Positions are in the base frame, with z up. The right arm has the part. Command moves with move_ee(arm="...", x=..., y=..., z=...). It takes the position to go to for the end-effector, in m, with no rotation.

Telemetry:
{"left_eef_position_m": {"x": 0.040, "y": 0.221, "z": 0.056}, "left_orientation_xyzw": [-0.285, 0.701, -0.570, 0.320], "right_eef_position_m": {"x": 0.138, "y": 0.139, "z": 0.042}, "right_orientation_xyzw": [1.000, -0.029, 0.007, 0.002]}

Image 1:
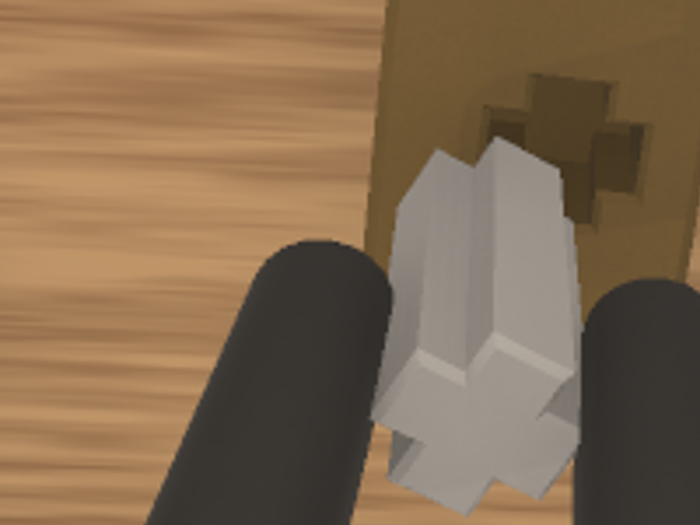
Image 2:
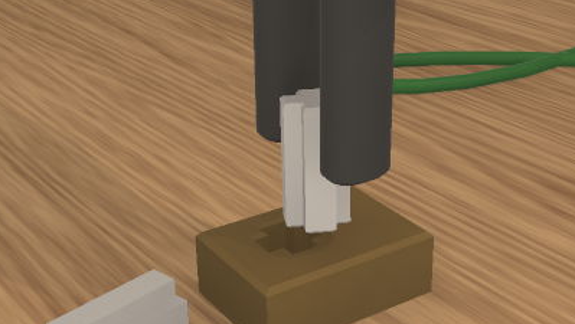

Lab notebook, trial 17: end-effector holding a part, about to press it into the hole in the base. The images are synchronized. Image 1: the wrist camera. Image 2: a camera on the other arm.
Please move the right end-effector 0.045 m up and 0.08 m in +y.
move_ee(arm="right", x=0.138, y=0.219, z=0.087)
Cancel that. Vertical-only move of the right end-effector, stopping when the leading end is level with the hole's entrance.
move_ee(arm="right", x=0.138, y=0.139, z=0.036)
